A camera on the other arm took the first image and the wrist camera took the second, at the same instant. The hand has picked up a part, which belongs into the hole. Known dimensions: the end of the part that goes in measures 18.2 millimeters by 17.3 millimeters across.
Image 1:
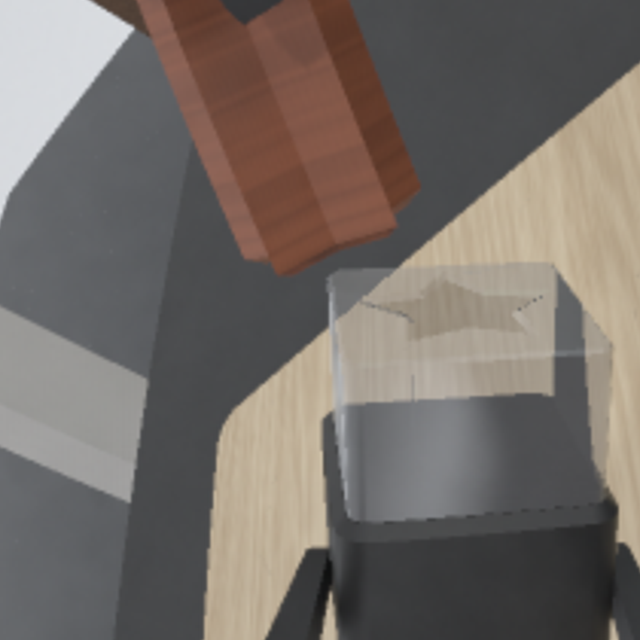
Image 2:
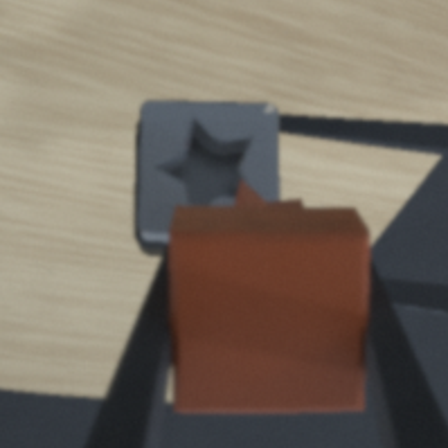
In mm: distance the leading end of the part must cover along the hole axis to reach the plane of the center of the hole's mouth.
10.1 mm

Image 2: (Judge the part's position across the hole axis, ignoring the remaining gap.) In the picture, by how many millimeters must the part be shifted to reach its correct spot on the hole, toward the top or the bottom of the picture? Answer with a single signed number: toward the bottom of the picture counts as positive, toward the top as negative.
-12.5 mm

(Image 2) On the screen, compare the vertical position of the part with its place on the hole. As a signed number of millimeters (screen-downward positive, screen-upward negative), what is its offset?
+12.5 mm

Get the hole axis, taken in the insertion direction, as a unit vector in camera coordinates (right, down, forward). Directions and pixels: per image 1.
[-0.03, 0.95, 0.30]

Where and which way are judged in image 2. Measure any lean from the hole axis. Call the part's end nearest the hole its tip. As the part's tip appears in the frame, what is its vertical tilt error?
Tip tilted up

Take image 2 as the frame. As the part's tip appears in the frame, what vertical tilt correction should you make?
Tip tilted down

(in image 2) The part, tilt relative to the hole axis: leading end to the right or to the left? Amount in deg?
3 degrees right

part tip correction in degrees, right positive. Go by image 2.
-3

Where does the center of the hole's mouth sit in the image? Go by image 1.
(459, 305)

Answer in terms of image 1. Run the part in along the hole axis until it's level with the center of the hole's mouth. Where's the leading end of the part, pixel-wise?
(340, 341)

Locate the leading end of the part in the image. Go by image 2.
(256, 227)

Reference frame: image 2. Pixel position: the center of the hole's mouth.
(209, 166)

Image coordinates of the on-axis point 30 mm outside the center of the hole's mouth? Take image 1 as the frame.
(463, 12)

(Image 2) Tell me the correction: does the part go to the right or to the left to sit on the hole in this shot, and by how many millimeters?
To the left, 8.3 millimeters

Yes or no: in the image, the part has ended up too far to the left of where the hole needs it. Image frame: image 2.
No

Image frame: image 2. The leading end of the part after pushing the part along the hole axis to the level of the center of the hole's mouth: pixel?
(251, 233)

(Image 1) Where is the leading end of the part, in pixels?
(337, 239)

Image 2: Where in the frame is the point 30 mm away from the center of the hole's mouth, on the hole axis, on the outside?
(217, 133)

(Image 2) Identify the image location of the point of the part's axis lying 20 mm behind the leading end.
(260, 260)

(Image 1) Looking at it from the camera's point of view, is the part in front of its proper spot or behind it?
front
